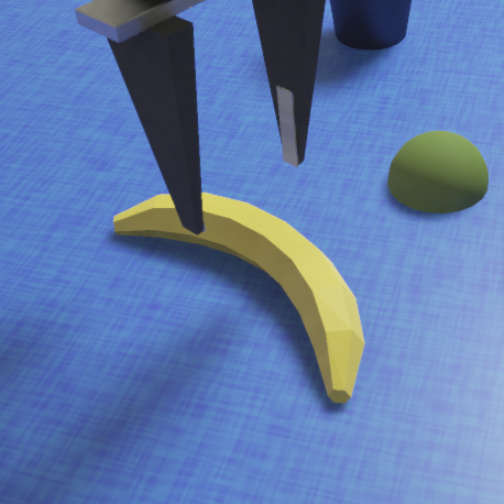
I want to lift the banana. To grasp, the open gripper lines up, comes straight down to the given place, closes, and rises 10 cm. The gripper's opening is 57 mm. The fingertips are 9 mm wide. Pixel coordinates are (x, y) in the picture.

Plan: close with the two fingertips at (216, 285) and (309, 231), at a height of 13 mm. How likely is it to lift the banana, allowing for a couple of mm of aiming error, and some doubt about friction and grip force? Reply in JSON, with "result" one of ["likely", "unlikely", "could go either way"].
{"result": "could go either way"}
